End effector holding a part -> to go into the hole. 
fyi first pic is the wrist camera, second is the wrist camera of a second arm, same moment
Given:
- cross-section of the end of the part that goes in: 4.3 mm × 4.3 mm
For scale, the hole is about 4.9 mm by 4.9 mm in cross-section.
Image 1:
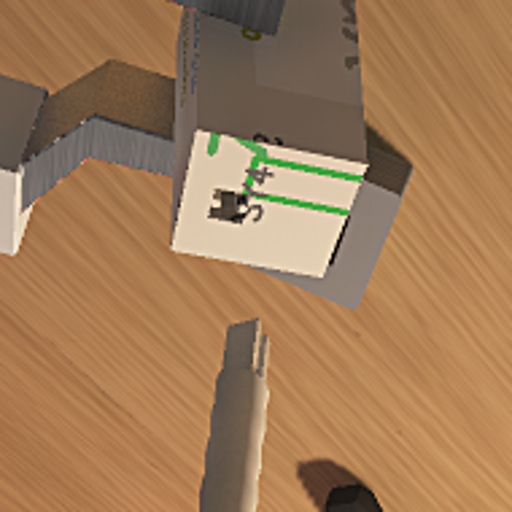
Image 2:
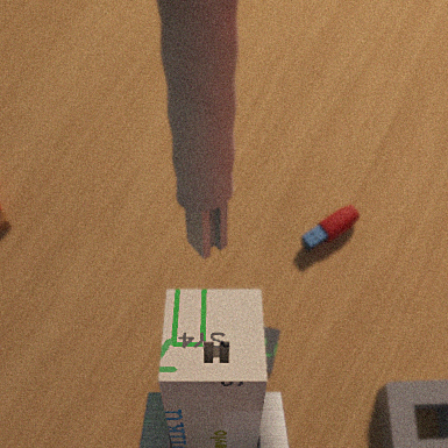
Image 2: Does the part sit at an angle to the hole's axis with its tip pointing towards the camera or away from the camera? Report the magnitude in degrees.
6° away
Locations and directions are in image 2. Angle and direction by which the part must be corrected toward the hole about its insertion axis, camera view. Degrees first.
36° clockwise
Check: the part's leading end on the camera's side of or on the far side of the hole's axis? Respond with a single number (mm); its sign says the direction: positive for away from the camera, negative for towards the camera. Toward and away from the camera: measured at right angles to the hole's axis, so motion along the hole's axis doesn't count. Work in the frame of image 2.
2.6
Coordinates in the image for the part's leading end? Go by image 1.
(249, 333)
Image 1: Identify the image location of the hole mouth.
(228, 206)
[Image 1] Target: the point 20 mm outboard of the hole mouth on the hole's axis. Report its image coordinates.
(228, 317)
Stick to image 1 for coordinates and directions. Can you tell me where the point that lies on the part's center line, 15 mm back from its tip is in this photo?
(237, 424)
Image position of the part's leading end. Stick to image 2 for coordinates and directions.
(207, 245)
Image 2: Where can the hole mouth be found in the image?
(216, 352)
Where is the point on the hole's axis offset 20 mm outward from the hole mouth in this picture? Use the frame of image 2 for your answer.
(215, 273)
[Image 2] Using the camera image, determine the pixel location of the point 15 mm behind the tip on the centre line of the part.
(204, 152)
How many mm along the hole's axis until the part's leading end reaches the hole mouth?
23.2 mm
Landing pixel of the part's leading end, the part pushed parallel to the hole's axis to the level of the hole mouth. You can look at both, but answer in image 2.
(210, 341)
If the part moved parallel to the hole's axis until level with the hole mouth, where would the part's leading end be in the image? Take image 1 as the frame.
(248, 203)
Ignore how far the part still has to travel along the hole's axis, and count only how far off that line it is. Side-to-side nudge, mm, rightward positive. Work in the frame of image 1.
-2.7 mm
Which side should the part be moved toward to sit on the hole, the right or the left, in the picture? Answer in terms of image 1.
left
